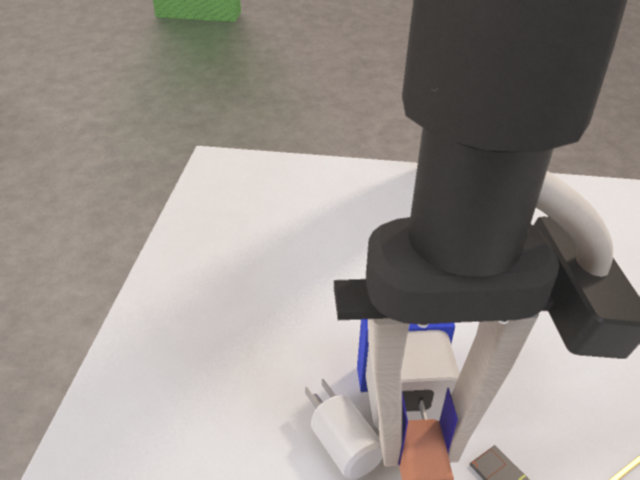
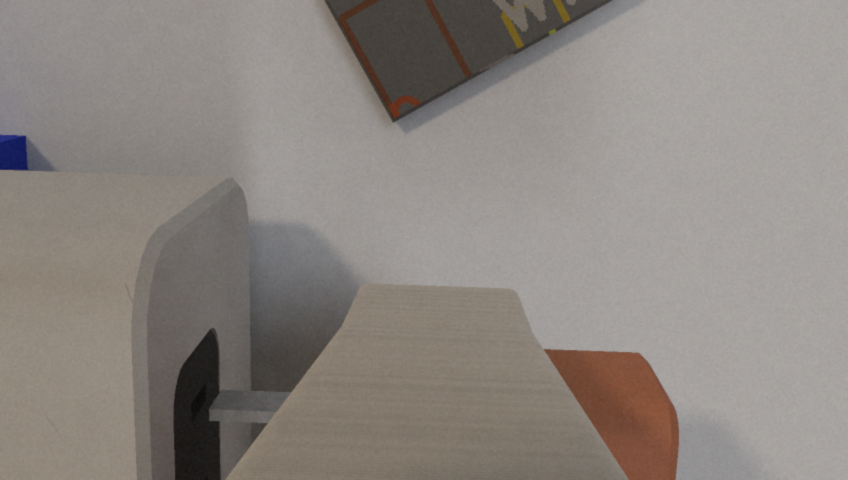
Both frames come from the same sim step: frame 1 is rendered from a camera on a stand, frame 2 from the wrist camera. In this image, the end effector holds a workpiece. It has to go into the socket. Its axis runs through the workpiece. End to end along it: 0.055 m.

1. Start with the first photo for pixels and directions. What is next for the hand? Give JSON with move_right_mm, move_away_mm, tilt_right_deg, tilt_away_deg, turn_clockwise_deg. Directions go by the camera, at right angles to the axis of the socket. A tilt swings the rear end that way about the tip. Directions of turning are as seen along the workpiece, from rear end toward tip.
{"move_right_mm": 0.3, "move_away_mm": 0.0, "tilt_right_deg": 0, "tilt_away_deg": 0, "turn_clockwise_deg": 0}

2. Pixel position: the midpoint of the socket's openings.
(410, 401)

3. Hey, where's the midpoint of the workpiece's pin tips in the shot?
(410, 403)

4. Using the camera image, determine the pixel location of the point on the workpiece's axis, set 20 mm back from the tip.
(417, 432)

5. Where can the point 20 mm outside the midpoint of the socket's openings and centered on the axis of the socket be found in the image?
(416, 430)

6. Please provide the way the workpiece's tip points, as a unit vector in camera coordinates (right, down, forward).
[-0.07, -0.65, 0.76]

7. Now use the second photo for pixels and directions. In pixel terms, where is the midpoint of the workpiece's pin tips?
(213, 452)

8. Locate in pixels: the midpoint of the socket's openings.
(200, 449)

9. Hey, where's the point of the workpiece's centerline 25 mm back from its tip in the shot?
(412, 459)

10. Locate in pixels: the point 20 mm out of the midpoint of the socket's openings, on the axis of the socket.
(359, 455)

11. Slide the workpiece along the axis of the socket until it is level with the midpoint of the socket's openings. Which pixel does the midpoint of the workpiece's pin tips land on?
(200, 451)

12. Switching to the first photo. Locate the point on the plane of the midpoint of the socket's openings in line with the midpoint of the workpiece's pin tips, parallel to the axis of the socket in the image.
(410, 401)
